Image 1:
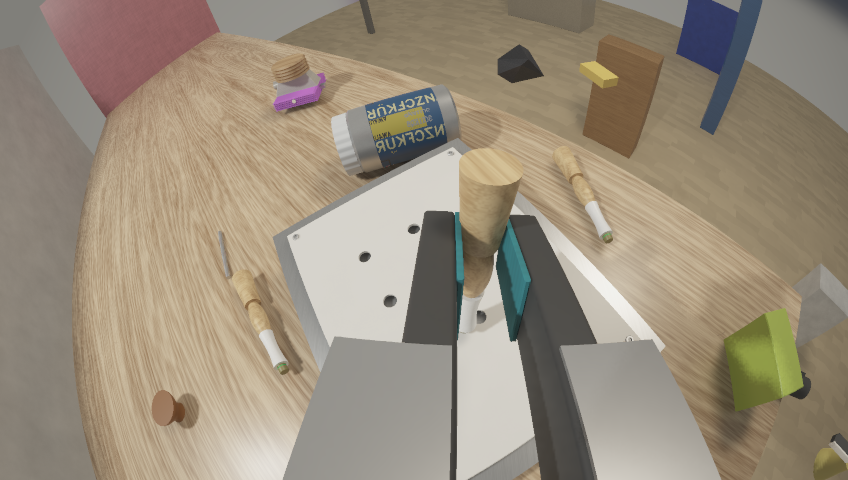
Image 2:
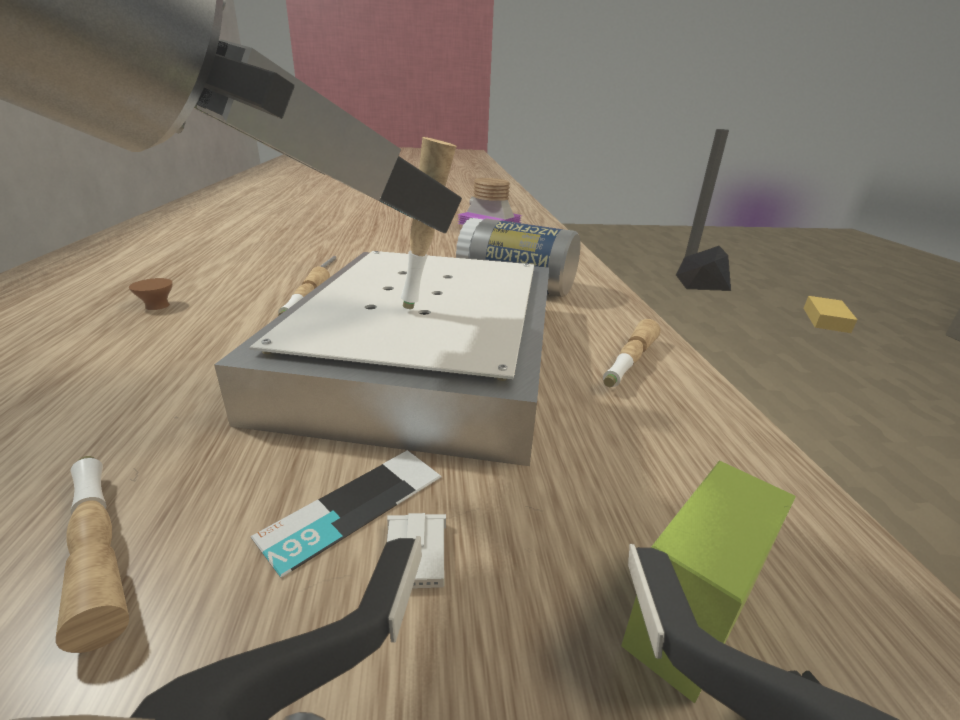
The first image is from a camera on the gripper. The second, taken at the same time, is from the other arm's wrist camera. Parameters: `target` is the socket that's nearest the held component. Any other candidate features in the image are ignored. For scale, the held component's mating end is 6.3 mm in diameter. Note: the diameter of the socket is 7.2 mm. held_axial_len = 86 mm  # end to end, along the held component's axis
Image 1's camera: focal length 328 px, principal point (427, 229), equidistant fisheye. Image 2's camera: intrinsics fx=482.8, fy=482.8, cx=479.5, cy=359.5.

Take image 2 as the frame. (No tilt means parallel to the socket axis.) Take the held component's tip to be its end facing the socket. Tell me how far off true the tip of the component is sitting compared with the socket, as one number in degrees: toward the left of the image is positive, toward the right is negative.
12°
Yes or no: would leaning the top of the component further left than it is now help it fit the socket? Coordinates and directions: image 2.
yes
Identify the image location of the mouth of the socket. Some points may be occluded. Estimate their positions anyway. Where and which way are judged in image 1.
(478, 316)
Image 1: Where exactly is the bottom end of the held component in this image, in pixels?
(464, 327)
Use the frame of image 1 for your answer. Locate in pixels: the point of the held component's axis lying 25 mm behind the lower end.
(469, 298)
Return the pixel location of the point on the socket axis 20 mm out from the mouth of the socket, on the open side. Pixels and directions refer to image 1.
(478, 300)
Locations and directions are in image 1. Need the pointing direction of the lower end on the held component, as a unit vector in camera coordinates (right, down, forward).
[0.00, 0.70, 0.72]
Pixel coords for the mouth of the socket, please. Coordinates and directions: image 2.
(424, 312)
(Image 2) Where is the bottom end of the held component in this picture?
(408, 307)
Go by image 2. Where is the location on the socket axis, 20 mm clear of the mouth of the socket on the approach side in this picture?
(423, 277)
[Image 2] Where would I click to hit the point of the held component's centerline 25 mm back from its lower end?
(416, 264)
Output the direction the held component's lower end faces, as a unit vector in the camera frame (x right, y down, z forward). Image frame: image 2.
[-0.24, 0.86, 0.44]
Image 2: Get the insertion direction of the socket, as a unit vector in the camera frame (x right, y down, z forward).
[-0.04, 0.88, 0.48]
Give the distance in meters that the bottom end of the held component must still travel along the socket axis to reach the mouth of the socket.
0.0028 m
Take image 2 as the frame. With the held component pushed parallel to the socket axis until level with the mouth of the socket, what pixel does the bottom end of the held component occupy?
(408, 311)
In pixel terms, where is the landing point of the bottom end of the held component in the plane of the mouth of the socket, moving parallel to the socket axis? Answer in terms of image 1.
(464, 329)
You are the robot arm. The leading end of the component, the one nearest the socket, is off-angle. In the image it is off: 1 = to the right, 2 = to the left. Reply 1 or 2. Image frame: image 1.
2
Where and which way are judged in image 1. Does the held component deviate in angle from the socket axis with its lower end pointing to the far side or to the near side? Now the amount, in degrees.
8° to the near side
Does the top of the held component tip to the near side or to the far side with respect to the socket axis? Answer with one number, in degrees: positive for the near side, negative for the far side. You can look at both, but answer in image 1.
-8
